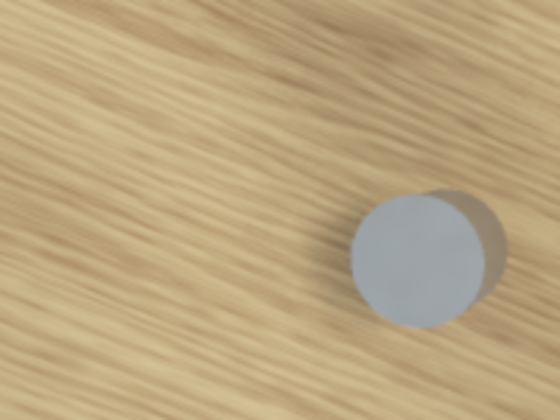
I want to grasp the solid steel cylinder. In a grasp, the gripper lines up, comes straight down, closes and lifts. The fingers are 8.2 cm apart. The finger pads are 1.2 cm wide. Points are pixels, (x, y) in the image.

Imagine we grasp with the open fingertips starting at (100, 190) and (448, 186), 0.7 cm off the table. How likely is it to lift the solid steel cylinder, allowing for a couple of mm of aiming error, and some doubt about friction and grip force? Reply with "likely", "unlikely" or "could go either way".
unlikely
